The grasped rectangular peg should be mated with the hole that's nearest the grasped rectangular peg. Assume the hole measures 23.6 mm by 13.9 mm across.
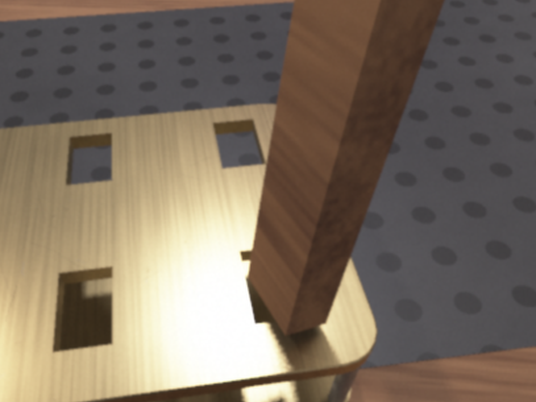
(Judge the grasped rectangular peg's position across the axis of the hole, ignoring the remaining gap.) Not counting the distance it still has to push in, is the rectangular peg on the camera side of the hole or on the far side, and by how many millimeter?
On the camera side, 6.2 mm.
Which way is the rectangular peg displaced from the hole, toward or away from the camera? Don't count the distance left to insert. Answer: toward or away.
toward
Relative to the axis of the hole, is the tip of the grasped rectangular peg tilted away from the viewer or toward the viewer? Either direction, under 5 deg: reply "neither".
toward
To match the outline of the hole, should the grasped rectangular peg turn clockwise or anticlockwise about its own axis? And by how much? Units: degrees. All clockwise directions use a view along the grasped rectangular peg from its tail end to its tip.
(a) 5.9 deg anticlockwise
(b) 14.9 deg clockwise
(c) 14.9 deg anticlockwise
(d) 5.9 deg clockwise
b
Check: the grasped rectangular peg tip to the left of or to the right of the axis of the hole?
right
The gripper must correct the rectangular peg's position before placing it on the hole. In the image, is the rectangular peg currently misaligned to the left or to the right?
To the right
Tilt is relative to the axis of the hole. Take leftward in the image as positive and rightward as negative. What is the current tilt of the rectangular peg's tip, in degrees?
5.2°
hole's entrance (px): (272, 282)
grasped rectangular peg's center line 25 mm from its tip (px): (306, 214)
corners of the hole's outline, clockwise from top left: (238, 250), (289, 244), (310, 317), (254, 325)
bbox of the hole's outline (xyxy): [238, 244, 310, 325]
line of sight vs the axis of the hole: 36.7 deg
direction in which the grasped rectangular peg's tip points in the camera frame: [-0.11, 0.71, 0.70]
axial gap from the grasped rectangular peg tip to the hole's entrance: 2.2 mm
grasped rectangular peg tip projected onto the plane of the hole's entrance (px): (284, 304)
